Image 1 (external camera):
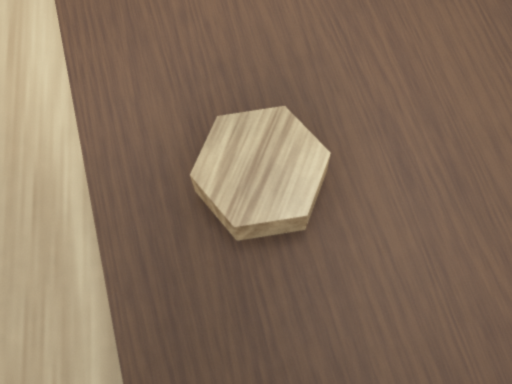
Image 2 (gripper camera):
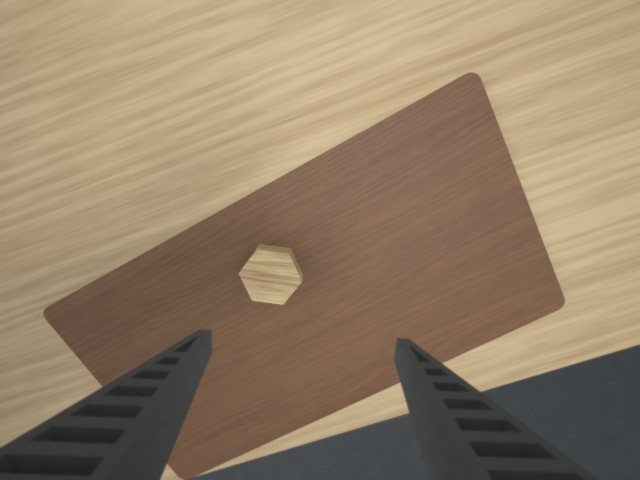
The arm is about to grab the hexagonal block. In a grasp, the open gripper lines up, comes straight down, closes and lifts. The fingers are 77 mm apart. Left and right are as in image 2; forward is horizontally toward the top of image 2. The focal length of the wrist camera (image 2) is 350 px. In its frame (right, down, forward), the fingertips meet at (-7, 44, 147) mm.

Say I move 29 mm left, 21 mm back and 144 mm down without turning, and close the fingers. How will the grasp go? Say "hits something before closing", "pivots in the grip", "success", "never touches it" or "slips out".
success
